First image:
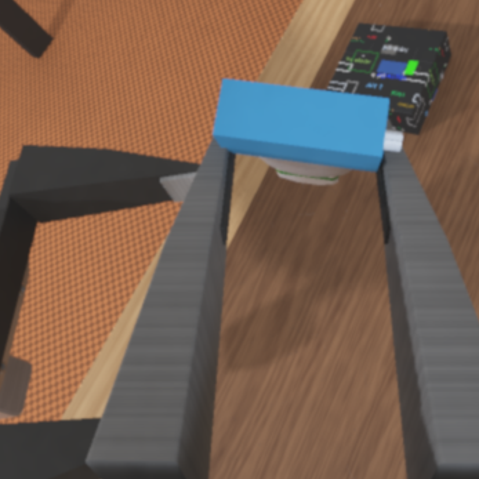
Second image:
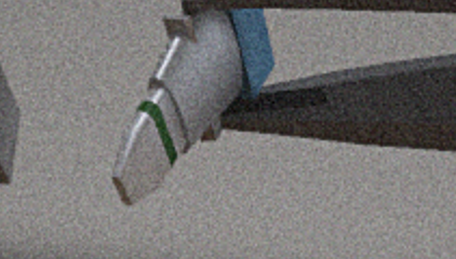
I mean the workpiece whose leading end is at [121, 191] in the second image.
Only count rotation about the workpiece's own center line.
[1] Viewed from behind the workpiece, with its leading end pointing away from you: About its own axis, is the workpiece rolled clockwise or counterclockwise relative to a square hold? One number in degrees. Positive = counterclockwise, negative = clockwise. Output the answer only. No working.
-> -9
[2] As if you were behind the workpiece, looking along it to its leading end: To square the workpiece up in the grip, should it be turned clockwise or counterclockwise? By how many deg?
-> counterclockwise, 9°
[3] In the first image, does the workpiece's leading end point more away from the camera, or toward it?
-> away
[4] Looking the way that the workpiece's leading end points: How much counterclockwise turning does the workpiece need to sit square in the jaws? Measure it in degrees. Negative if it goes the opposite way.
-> 9
